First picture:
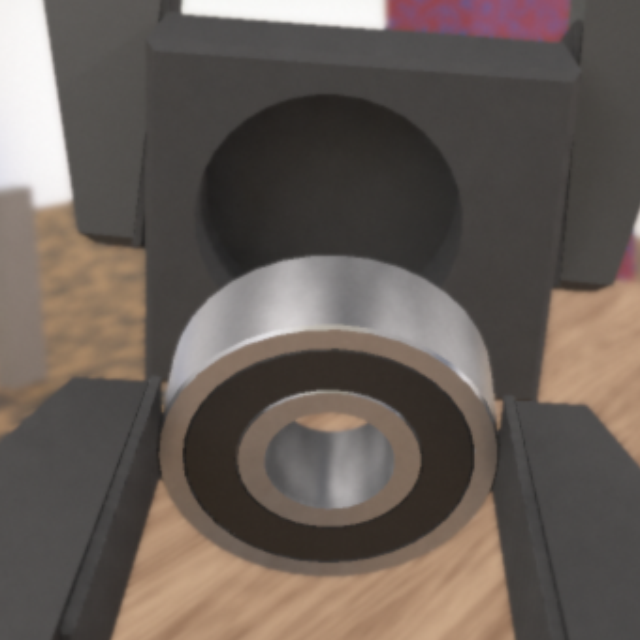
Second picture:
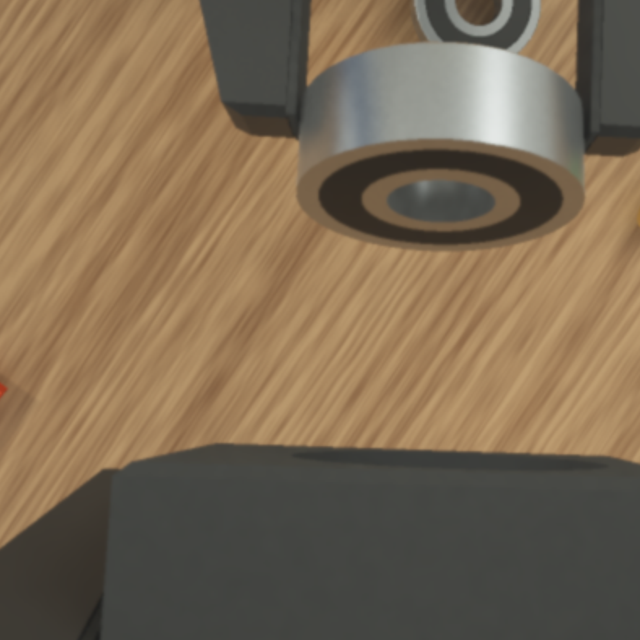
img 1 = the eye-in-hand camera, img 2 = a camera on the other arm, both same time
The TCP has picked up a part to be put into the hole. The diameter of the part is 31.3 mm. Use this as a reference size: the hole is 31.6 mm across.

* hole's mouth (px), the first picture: (329, 223)
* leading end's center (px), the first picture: (332, 386)
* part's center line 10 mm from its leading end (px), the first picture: (329, 458)
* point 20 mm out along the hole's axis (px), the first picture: (322, 294)
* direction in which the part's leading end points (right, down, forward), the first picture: [-0.05, -0.53, 0.85]
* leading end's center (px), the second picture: (441, 202)
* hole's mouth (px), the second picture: (450, 459)
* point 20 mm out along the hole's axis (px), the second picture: (458, 261)
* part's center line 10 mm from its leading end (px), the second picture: (442, 119)
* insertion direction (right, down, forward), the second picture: [-0.04, 0.99, -0.11]
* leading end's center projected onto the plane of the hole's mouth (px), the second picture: (430, 455)
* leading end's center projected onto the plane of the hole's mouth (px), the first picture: (340, 273)

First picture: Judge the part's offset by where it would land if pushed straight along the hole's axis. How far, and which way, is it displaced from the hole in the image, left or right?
2 mm right

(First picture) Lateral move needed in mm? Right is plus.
-2 mm

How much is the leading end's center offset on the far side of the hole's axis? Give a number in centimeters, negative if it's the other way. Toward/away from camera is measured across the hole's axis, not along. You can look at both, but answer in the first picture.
0.6

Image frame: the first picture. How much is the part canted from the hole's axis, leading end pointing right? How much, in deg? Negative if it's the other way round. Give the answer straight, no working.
-1

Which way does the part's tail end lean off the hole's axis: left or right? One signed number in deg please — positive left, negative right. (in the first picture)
-1

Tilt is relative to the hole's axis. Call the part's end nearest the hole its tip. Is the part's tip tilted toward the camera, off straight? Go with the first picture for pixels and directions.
Yes.

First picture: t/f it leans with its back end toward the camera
false

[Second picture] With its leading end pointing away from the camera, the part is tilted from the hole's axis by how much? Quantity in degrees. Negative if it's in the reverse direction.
-11
